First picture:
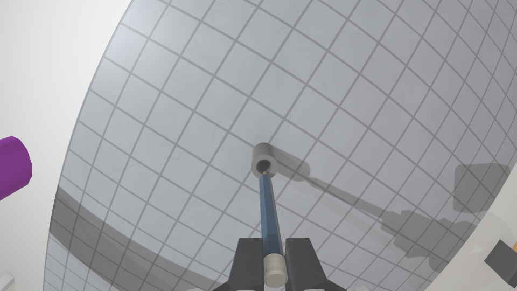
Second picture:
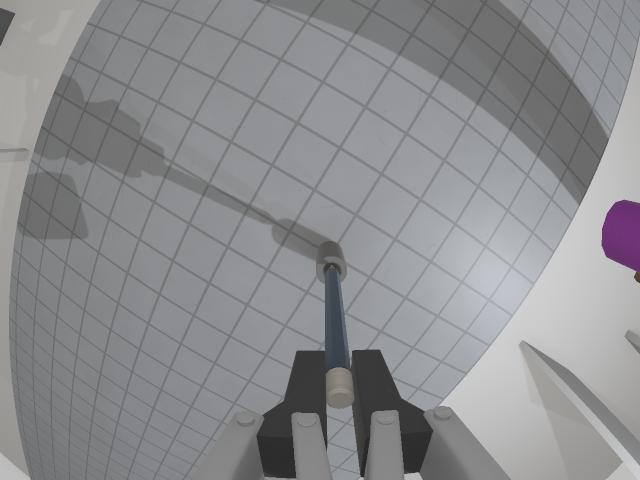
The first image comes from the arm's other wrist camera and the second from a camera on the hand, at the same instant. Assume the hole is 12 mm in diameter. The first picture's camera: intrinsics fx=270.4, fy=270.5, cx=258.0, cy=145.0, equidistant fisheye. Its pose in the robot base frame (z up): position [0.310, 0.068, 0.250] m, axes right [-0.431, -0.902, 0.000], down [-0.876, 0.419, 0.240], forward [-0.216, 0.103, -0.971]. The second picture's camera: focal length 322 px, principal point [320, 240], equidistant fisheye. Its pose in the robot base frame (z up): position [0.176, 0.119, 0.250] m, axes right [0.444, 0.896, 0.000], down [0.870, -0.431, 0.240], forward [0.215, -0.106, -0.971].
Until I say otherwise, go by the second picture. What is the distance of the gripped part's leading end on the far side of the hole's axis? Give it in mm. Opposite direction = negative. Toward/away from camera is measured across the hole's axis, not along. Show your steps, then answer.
The second picture: leading end at [331, 265], hole at [331, 271]
The first picture: leading end at [264, 172], hole at [264, 167]
Let g be the gap along the axis, d the offset away from the second picture's camera, and s the offset to the right in the second picture
s ≈ 0.5 mm
In the second picture it looks -3.7 mm out along the axis: 0.33 g + 0.94 d = -3.7
In the first picture it looks 3.9 mm out along the axis: 0.32 g - 0.95 d + 0.03 s = 3.9
Solving: g = 0.2 mm, d = -4.0 mm
Answer: -4.0
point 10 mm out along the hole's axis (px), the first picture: [264, 171]
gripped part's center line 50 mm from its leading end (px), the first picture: [267, 197]
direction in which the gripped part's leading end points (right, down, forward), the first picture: [-0.01, -0.22, 0.97]
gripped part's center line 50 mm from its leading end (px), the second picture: [333, 296]
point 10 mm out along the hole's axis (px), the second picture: [332, 276]
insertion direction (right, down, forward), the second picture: [0.00, -0.24, 0.97]
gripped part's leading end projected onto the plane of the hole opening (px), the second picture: [331, 265]
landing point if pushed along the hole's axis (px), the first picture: [264, 172]
